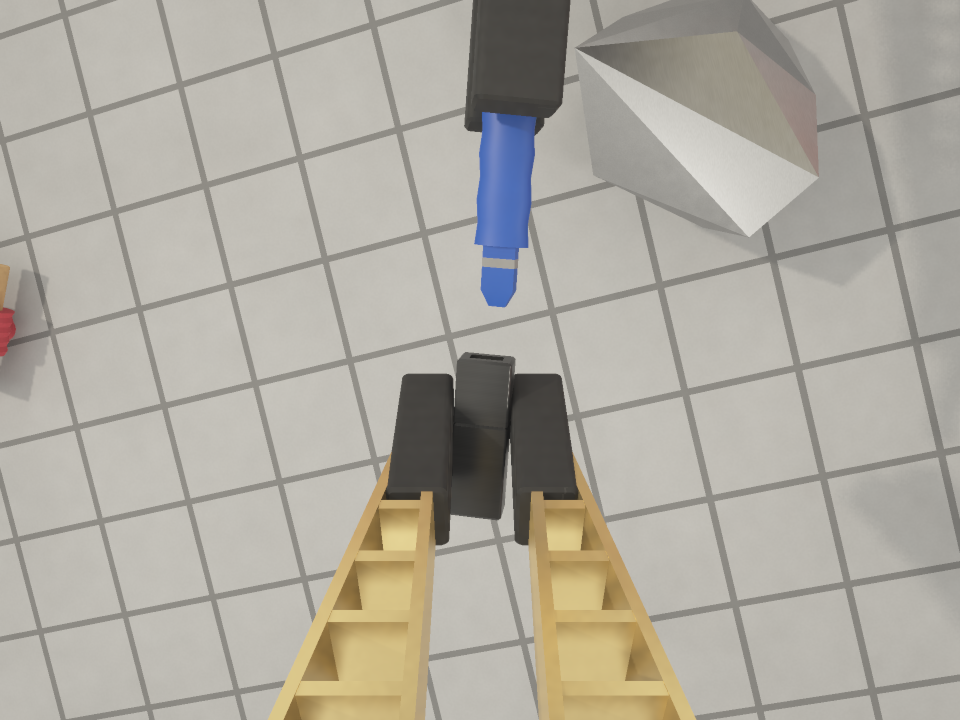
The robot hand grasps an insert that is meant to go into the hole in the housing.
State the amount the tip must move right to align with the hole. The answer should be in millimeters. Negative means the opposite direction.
-1.1
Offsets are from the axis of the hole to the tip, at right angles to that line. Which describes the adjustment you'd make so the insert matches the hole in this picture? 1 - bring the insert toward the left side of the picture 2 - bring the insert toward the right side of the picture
1
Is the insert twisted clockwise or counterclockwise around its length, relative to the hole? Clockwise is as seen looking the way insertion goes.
clockwise
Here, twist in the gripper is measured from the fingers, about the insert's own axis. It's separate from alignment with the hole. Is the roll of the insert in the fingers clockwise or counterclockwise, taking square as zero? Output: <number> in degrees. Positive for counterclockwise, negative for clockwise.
-20.9
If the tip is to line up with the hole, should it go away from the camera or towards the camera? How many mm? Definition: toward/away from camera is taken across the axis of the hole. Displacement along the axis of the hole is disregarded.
away, 0.5 mm
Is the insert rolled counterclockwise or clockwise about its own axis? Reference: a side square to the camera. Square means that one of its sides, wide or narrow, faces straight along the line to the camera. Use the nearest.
clockwise
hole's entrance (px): (486, 357)
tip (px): (497, 306)
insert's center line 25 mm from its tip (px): (507, 134)
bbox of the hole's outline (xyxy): [469, 354, 504, 360]
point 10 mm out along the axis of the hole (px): (491, 293)
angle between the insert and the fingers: 6.4°
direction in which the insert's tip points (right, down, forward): [-0.06, 0.98, 0.20]
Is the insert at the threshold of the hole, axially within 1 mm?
no
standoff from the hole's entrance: 8.1 mm
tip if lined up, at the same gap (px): (490, 305)
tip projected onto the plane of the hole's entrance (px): (493, 358)
